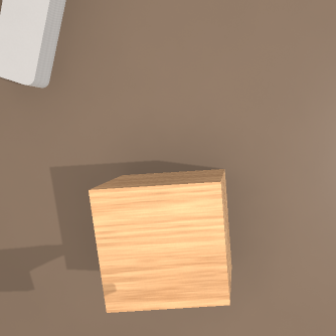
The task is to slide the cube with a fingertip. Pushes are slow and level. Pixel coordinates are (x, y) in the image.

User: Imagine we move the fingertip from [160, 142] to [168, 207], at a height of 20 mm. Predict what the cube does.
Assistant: It slides along with almost no turn.
